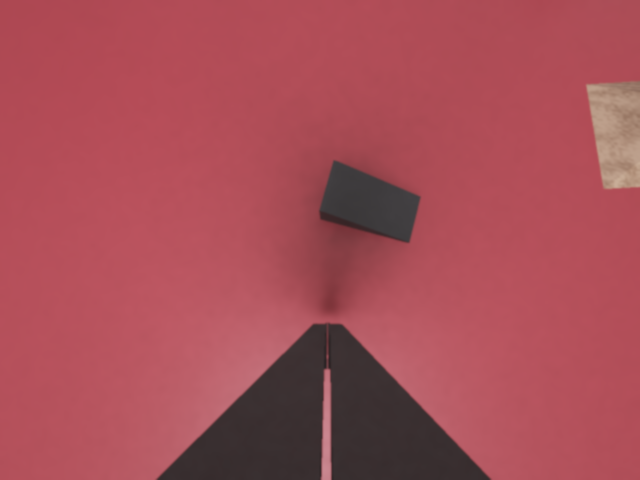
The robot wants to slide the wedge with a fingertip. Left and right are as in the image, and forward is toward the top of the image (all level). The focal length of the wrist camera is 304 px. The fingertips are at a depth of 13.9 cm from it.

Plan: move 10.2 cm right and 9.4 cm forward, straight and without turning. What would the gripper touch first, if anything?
Nothing
